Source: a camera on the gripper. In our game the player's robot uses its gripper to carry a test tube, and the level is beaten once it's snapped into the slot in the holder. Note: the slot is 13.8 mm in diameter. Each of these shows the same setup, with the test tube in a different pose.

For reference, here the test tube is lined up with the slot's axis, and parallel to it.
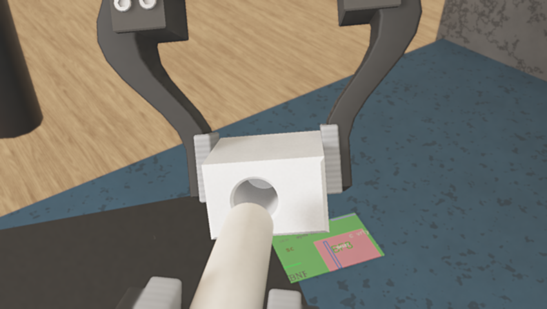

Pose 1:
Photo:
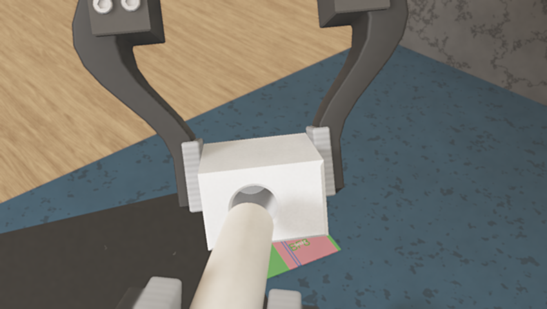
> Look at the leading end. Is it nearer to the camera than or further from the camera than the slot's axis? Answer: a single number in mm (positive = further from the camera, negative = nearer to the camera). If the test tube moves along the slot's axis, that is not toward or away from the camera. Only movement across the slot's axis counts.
-1.1
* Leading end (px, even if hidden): (249, 224)
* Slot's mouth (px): (254, 208)
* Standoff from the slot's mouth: 13.3 mm
